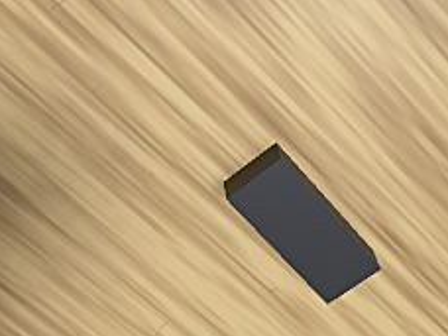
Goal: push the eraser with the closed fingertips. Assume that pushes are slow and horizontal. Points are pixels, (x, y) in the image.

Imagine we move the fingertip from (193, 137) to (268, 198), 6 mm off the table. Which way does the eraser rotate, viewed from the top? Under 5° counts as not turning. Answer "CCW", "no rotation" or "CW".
no rotation
